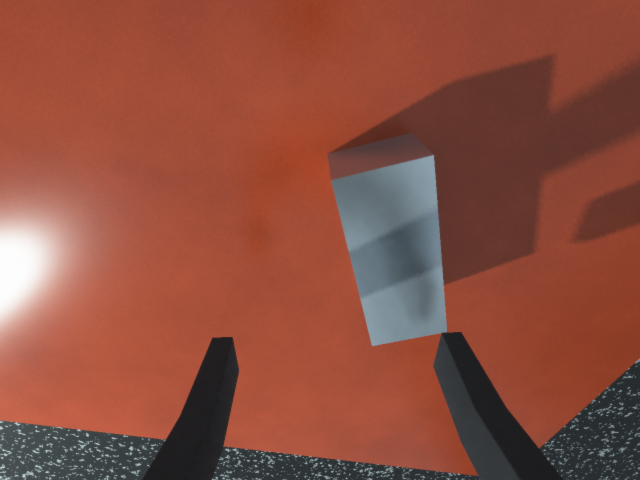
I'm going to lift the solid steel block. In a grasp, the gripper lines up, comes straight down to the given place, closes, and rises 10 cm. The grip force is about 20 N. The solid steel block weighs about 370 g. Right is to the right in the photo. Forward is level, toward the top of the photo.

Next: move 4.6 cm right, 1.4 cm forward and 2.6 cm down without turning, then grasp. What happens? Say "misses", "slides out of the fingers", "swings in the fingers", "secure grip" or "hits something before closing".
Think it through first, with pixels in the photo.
Open fingertips: (365, 272) and (541, 269)
Their height above the table: 1.0 cm
Way in: a finger hits the solid steel block at (368, 314).
Answer: hits something before closing
